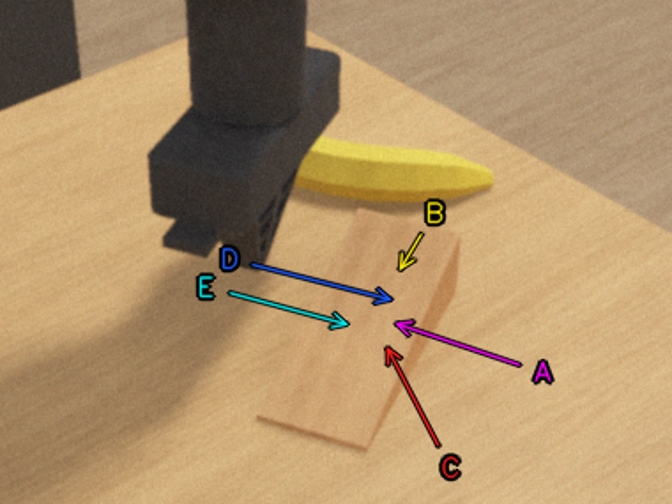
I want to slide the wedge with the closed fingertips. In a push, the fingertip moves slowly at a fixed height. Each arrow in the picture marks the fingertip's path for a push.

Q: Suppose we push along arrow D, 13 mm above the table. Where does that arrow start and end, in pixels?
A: From (252, 264) to (390, 299)

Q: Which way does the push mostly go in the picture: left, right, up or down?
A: right

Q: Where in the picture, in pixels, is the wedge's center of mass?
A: (375, 311)

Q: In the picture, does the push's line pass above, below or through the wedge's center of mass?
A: Above it

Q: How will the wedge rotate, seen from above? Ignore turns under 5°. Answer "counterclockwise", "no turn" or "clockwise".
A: clockwise
